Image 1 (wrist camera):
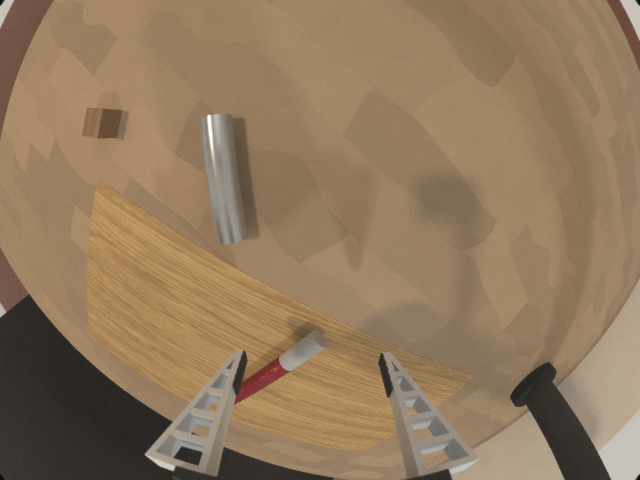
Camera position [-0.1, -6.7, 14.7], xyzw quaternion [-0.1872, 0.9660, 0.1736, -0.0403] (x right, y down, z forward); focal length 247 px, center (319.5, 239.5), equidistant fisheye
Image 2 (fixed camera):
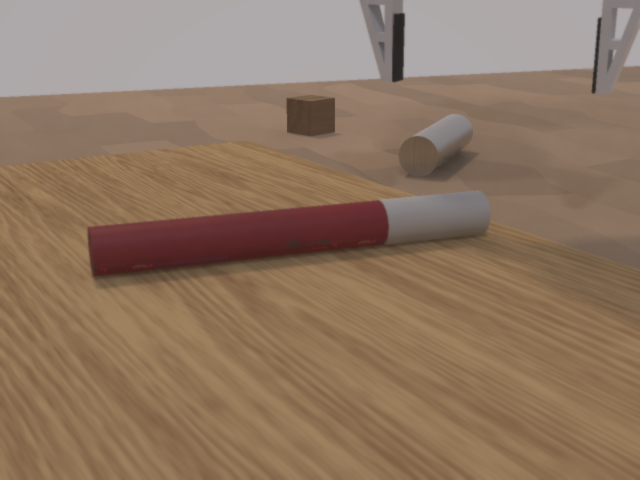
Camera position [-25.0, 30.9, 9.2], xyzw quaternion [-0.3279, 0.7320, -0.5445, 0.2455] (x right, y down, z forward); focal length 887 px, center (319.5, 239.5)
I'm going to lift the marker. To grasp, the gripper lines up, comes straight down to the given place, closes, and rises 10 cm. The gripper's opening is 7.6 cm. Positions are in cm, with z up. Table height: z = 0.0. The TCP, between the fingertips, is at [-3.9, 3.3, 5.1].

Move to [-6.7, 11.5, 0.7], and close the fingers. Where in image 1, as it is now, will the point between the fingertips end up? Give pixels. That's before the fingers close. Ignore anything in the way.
[310, 384]

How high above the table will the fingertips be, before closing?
0.7 cm

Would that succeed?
No.
